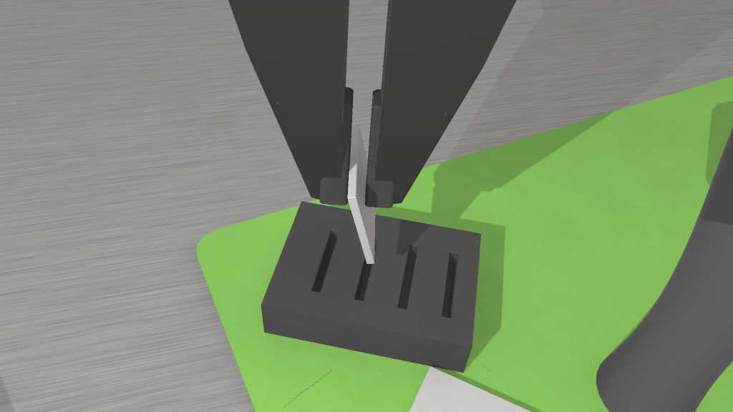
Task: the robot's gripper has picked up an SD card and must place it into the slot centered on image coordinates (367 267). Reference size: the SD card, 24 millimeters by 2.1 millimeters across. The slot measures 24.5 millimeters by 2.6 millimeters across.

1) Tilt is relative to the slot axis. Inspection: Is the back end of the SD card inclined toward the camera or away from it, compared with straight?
The back end is inclined 10° toward the camera.
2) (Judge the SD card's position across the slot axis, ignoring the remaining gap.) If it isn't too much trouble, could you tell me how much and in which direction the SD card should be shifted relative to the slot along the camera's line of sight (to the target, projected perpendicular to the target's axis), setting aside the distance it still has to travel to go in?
5 mm toward the camera
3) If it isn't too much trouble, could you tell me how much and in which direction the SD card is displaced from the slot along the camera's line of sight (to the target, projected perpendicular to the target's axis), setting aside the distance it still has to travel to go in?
5 mm away from the camera
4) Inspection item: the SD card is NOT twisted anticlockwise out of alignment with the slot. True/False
False
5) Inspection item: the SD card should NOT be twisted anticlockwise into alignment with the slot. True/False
True
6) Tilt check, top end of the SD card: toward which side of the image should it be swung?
Right
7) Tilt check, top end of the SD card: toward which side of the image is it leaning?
Left
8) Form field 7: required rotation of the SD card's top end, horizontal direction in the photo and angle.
Right, 11°
